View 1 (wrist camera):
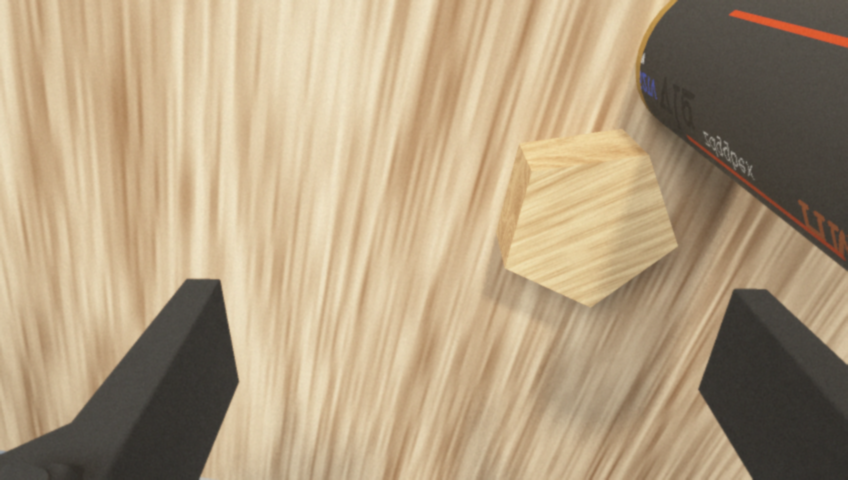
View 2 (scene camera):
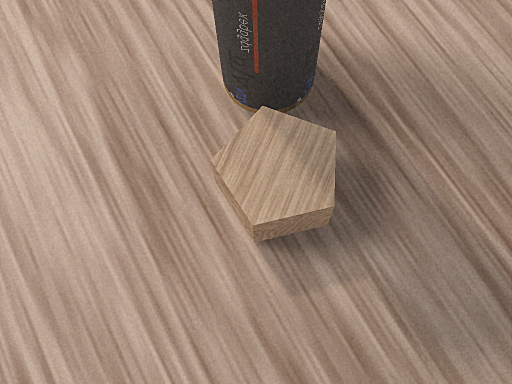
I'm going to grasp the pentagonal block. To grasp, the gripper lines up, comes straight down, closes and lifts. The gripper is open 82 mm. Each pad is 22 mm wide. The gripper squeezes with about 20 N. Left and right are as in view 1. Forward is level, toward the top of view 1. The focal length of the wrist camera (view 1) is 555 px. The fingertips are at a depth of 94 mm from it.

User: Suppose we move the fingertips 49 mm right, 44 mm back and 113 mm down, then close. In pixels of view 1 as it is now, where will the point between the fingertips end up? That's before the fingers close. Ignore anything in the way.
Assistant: [572, 241]

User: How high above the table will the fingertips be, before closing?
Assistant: 17 mm

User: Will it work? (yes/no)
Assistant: yes
